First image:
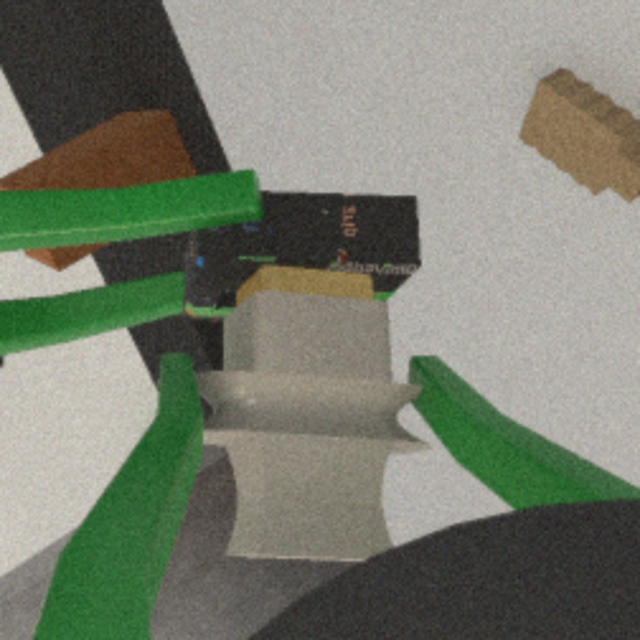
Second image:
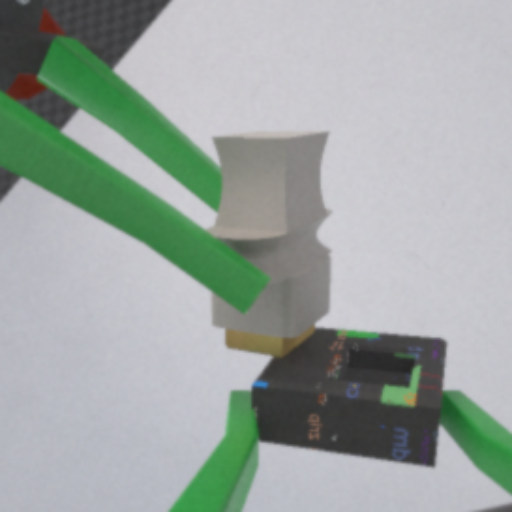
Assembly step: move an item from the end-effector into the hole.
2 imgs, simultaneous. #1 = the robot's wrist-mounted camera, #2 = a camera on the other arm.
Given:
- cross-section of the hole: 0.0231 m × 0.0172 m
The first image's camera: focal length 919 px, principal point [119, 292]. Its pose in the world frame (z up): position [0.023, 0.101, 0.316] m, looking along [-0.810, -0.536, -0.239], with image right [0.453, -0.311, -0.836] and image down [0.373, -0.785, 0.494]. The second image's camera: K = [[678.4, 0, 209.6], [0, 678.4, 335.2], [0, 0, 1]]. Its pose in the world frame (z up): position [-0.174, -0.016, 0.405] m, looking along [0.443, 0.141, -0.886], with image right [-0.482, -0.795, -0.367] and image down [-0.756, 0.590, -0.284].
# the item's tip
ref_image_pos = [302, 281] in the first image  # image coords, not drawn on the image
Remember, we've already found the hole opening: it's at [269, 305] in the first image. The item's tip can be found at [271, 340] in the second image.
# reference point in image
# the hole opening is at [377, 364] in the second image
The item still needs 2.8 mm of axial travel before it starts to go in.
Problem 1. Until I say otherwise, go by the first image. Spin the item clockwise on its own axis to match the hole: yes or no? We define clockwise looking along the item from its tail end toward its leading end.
No

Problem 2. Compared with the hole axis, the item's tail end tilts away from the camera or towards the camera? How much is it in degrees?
0°
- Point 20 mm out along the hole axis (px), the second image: [381, 285]

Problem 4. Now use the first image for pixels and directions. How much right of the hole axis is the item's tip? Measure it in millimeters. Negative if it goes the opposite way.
+6.7

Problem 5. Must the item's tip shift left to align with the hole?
Yes
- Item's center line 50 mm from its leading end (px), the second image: [272, 140]
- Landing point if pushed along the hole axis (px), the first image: [301, 267]
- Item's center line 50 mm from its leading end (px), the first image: [308, 549]

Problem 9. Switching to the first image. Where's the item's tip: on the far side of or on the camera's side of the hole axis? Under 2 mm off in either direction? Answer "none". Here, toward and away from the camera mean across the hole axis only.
Camera's side

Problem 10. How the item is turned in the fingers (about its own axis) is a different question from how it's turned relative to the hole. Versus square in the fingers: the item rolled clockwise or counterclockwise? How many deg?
Clockwise, 10°
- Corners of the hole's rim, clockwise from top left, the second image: [349, 345], [416, 351], [409, 386], [333, 377]

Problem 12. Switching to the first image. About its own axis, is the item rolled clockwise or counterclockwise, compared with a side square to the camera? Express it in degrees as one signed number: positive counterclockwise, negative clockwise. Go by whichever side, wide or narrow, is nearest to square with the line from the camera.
-21
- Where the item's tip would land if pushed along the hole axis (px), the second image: [271, 350]
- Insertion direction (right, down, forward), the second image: [0.02, 0.94, 0.33]
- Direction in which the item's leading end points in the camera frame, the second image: [0.02, 0.94, 0.33]
